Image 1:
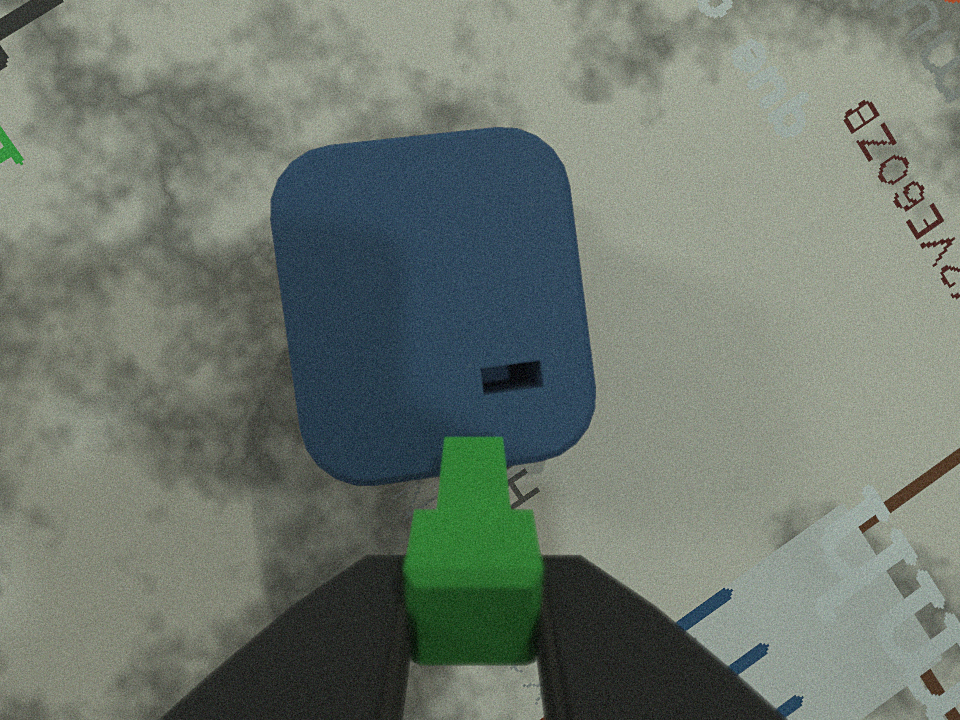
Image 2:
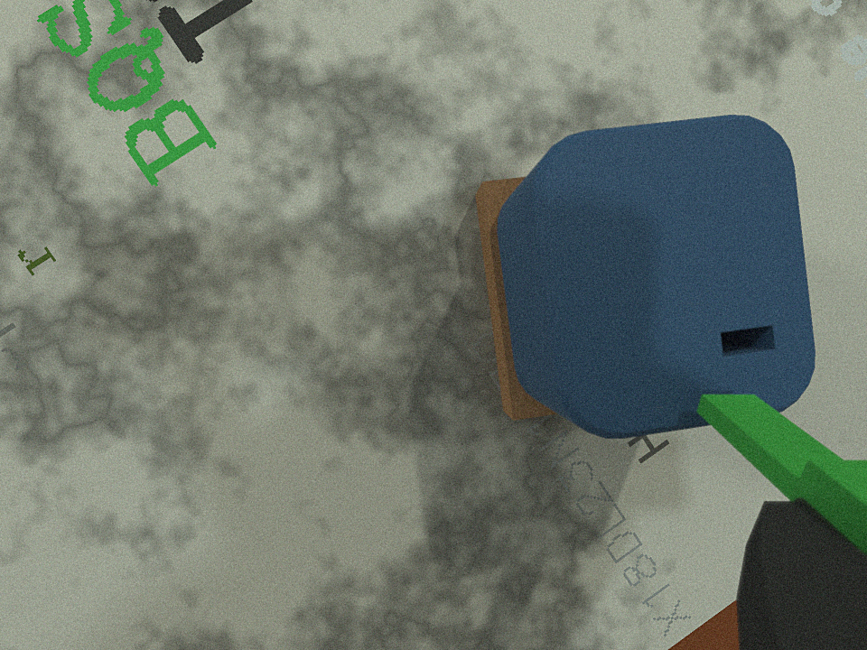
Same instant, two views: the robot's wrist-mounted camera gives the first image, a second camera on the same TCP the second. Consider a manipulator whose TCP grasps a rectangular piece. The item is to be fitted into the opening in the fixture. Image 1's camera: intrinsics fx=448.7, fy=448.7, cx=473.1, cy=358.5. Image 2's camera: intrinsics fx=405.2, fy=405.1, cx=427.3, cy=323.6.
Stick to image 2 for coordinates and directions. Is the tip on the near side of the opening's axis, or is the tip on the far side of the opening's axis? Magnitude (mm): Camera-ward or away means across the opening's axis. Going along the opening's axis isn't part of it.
near side, 4.4 mm
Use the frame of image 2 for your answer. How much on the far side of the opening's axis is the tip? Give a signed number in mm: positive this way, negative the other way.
-4.4
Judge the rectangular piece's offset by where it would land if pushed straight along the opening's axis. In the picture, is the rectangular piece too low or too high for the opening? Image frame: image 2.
It's too low in the picture.
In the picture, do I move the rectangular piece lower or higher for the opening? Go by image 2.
Move it higher in the picture.
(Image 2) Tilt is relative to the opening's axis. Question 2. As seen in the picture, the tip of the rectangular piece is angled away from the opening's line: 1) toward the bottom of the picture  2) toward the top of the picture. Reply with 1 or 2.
2
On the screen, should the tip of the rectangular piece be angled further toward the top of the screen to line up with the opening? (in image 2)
No
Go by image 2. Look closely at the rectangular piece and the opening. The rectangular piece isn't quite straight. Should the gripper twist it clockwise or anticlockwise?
anticlockwise
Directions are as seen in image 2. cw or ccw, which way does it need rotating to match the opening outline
ccw
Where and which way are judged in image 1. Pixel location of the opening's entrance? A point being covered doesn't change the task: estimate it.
[512, 377]
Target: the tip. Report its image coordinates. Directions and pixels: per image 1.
[473, 445]
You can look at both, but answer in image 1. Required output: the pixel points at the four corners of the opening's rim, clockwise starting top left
[480, 368], [540, 360], [543, 386], [483, 395]
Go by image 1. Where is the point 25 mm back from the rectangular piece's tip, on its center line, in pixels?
[473, 591]
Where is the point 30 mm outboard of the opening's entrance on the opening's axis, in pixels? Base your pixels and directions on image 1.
[560, 396]
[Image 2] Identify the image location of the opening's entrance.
[747, 340]
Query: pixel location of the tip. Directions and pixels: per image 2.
[724, 402]
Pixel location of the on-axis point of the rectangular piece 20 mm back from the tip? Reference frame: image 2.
[838, 497]
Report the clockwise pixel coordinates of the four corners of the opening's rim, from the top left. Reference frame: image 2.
[720, 332], [772, 325], [775, 349], [723, 356]
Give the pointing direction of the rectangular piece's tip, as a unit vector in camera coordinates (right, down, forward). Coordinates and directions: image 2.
[0.00, -0.38, 0.92]
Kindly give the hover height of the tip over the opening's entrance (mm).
2.4 mm
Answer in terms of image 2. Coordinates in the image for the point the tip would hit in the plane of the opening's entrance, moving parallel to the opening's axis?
[713, 399]
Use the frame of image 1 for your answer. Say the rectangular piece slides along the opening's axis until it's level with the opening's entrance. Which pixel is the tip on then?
[472, 442]
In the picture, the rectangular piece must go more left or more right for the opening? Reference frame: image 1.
More right
